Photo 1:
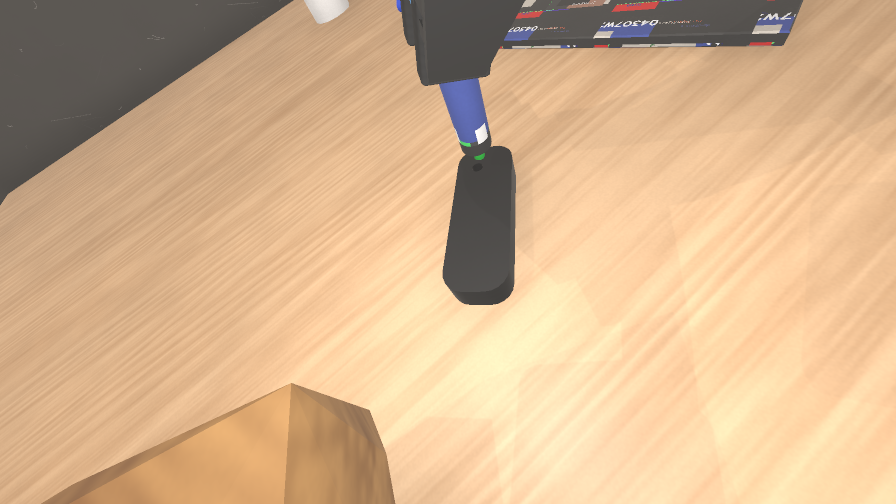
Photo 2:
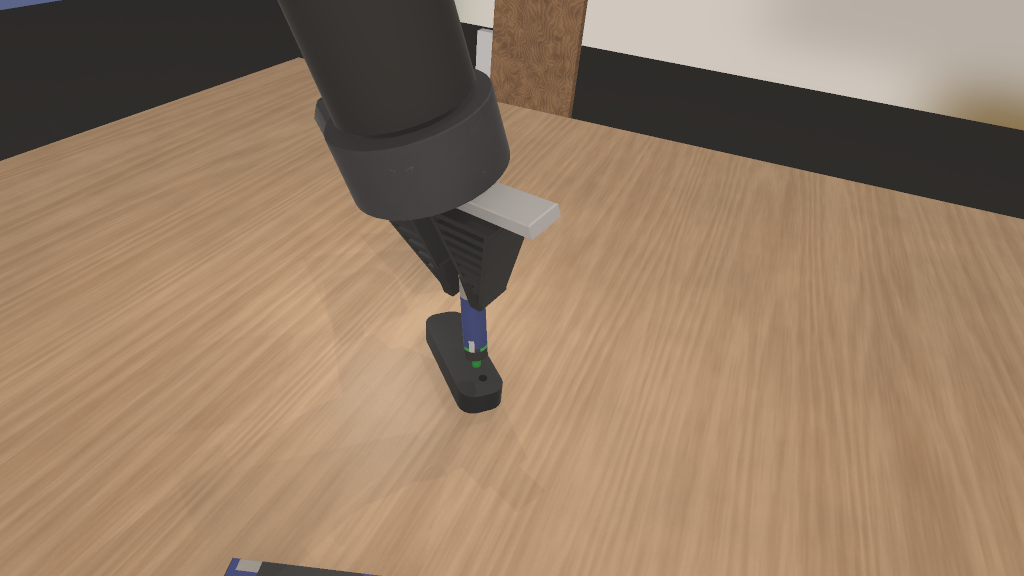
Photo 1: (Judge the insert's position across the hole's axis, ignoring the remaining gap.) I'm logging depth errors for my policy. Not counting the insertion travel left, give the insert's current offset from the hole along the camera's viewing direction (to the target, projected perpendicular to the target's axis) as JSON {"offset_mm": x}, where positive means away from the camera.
{"offset_mm": -2.9}

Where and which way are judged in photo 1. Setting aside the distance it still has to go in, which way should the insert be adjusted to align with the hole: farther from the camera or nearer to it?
Farther

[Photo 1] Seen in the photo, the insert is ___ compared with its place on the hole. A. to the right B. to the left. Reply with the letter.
A

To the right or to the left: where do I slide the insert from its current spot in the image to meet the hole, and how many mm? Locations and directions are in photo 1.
To the left, 2.1 mm

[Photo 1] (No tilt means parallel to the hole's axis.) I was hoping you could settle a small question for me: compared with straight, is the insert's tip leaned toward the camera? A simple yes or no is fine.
No
